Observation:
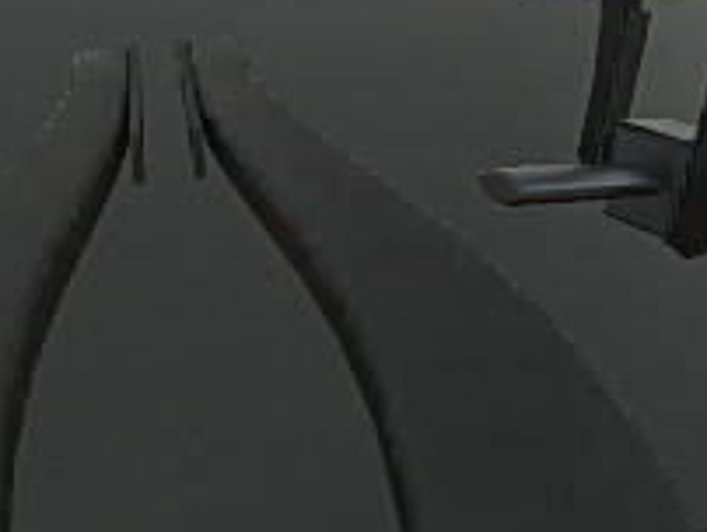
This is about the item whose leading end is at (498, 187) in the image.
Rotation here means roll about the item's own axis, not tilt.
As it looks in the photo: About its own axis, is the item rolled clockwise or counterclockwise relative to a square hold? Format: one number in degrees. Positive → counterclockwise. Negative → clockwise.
16
